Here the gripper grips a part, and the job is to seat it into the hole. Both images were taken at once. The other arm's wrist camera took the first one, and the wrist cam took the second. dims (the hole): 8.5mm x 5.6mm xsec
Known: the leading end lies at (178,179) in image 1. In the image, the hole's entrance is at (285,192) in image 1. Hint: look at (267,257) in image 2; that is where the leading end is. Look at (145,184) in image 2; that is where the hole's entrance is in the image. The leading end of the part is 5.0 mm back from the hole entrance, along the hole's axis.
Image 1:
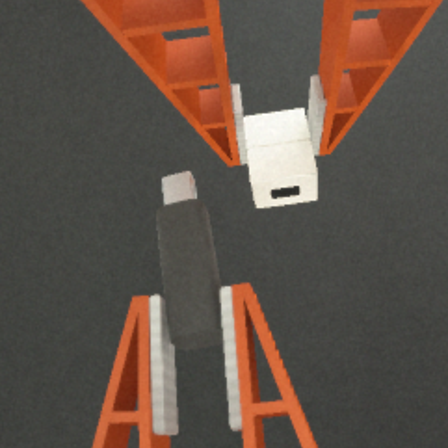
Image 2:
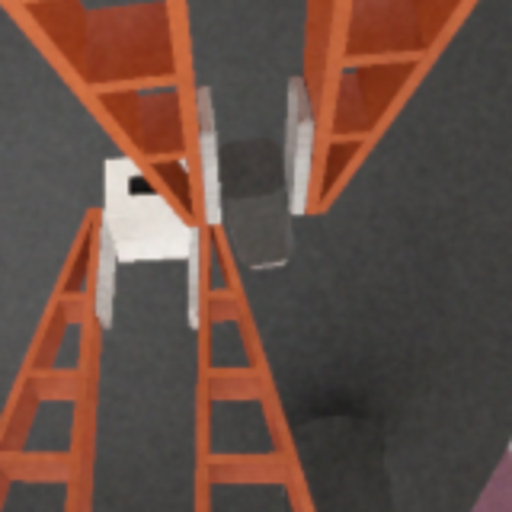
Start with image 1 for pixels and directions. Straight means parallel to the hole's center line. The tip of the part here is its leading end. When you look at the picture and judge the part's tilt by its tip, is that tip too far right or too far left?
The tip is too far left.
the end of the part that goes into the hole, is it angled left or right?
left
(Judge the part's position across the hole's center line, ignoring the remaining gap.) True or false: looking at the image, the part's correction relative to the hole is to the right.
True
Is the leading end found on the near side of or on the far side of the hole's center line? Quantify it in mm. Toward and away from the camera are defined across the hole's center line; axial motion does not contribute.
20.5 mm to the near side
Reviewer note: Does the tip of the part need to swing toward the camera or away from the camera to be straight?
The tip needs to swing 4° toward the camera.
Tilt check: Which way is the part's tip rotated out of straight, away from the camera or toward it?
The tip is rotated 4° away from the camera.
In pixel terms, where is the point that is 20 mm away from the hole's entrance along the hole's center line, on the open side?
(295,256)
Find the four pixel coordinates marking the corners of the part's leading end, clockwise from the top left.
(160,177), (190,169), (195,180), (166,187)
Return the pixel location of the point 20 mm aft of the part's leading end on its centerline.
(187,250)
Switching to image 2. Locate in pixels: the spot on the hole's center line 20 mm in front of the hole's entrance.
(135,136)
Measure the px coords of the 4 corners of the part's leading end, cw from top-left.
(248,250), (283,245), (286,264), (251,270)
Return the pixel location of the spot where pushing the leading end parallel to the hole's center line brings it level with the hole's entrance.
(267,267)
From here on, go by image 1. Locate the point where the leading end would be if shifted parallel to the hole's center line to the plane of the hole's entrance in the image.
(177,162)
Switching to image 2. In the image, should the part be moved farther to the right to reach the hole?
No
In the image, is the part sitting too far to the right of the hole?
Yes
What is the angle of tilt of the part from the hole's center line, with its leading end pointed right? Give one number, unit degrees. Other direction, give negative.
6
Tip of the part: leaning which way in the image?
Right
